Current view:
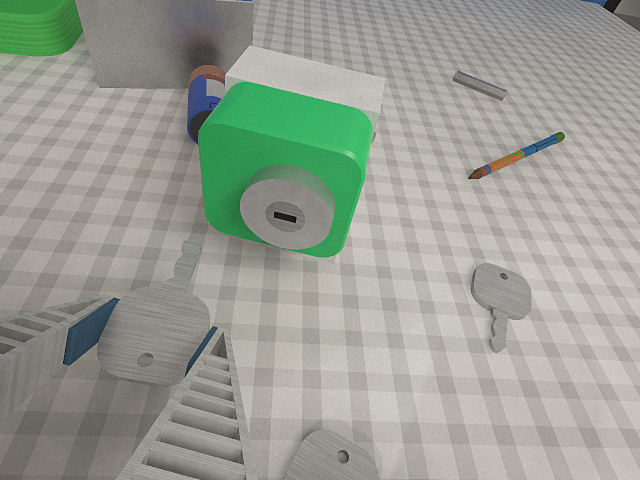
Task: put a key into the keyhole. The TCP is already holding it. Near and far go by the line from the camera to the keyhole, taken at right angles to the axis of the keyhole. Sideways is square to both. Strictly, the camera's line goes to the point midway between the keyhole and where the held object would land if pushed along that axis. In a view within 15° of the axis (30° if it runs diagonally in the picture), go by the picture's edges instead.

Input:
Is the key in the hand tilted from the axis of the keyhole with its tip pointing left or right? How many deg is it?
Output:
left, 6 degrees
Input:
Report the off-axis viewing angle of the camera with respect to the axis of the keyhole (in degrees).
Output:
45 degrees
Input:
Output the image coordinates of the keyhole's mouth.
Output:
(285,217)
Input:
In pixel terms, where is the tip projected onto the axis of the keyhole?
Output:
(283,223)
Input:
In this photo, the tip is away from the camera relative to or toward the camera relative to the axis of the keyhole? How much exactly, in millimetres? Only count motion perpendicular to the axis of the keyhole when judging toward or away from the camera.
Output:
away, 25.5 mm
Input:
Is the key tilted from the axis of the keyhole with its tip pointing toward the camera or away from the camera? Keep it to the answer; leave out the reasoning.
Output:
toward
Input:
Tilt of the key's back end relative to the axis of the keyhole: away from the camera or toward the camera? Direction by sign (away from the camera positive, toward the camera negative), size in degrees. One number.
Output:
4
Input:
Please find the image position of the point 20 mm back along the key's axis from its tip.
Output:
(174,289)
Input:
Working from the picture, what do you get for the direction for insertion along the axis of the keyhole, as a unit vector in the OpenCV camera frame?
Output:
[0.19, -0.71, 0.67]
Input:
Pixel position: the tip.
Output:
(194,238)
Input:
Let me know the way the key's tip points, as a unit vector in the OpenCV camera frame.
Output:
[0.12, -0.79, 0.60]
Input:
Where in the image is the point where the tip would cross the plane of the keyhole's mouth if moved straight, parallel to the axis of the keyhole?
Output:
(197,233)
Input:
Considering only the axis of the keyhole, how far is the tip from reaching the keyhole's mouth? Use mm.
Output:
2.7 mm
